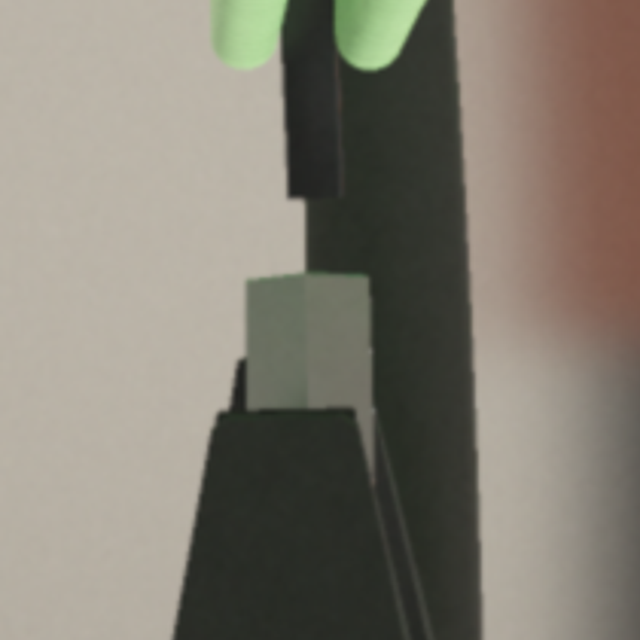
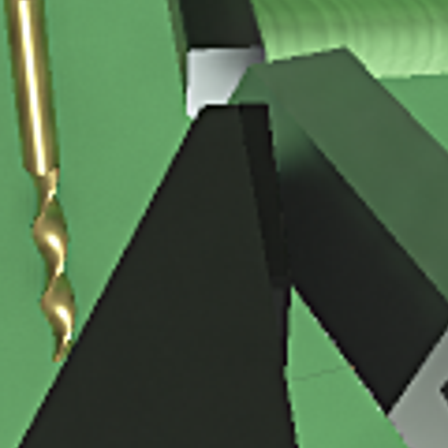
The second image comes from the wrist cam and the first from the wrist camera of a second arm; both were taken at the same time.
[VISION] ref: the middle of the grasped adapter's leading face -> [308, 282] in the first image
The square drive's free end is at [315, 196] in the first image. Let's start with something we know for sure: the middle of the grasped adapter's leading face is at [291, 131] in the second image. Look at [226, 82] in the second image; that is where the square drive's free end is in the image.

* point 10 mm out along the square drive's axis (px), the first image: [319, 282]
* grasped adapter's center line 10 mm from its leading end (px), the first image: [310, 369]
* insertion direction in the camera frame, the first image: [-0.04, -1.00, 0.03]
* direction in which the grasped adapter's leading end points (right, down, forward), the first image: [0.00, -0.95, 0.31]
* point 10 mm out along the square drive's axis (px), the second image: [241, 149]
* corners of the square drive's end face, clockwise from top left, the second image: [188, 50], [266, 46], [264, 113], [187, 117]
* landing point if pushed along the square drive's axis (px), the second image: [274, 69]
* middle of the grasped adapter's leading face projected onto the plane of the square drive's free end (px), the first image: [305, 199]
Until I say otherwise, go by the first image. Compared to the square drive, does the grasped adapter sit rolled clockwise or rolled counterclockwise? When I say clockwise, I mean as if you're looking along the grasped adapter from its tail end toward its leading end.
counterclockwise
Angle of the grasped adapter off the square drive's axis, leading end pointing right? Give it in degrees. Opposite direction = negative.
1
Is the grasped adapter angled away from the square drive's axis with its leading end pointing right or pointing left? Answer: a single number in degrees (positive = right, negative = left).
1
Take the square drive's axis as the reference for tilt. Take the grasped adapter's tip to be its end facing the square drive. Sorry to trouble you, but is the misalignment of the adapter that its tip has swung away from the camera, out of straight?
Yes
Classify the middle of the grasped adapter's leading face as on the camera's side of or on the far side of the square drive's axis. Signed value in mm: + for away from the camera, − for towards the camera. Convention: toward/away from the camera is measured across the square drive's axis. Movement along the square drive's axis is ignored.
-3.8
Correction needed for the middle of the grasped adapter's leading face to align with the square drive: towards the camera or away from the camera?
away
